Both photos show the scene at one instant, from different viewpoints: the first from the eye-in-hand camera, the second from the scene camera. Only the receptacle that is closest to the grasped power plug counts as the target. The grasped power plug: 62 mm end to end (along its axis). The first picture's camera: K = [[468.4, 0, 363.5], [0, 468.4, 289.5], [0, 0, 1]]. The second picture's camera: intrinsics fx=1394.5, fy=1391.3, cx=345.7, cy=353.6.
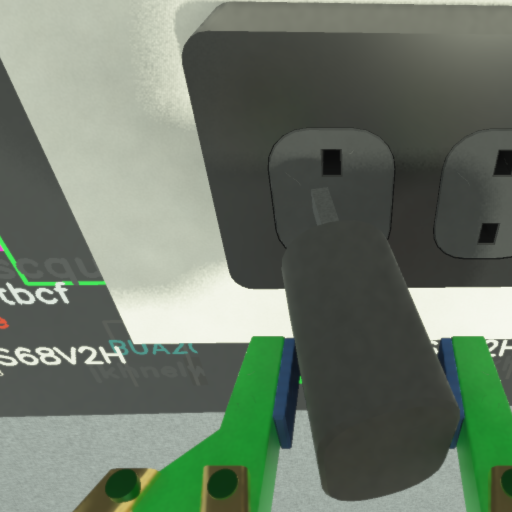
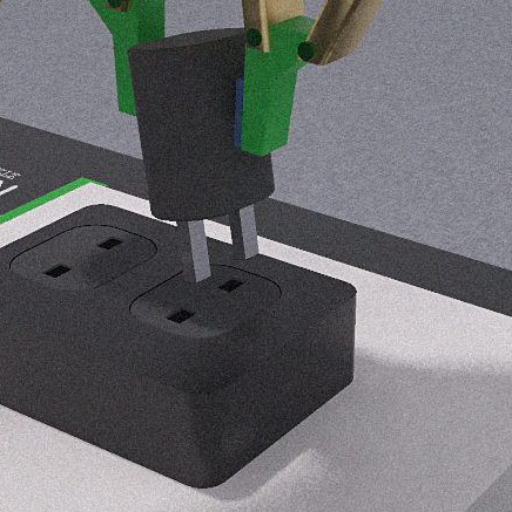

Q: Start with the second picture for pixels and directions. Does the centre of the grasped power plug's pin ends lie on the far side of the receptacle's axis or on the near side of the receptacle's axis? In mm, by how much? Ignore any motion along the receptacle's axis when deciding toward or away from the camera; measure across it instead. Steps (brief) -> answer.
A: The second picture: tip at (223, 268), receptacle at (206, 299)
The first picture: tip at (322, 232), receptacle at (332, 201)
Let g be the gap along the axis, d the offset away from the second picture's camera, and s the offset to the right in the second picture
s ≈ 4.7 mm
In the second picture it looks 8.3 mm out along the axis: 0.88 g + 0.47 d = 8.3
In the first picture it looks -2.5 mm across the axis (right is positive): 0.66 d - 0.76 s = -2.5
Solving: g = 8.6 mm, d = 1.6 mm
Final answer: Far side, 1.6 mm
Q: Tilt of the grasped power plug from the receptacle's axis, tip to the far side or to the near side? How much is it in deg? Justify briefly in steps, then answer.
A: If it were straight, the grasped power plug would be seen about 63° from end-on
It's seen about 75° from end-on
Its back end leans 75 - 63 = 12° to the far side, so its tip points to the near side
Final answer: Near side, 12 degrees
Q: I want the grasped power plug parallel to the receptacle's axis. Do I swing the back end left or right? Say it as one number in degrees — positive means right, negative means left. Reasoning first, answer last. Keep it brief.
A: Tip at (223, 268)
50 mm back along its center line: (198, 84)
If it were straight, that would be at (219, 93)
The difference has a component of 21.4 px left
At about 3.92 px/mm, that's 21.4 / 3.92 = 5.5 mm
Its back end leans asin(5.5 / 50) = 6° that way, so its tip points right
Final answer: 6
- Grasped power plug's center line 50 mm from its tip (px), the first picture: (371, 400)
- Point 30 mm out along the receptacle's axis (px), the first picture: (331, 273)
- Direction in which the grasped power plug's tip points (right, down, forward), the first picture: [-0.25, -0.72, 0.65]
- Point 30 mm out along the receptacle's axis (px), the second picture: (203, 199)
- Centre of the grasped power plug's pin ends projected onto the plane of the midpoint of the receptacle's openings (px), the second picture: (223, 296)
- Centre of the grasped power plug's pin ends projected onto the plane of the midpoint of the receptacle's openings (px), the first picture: (323, 214)
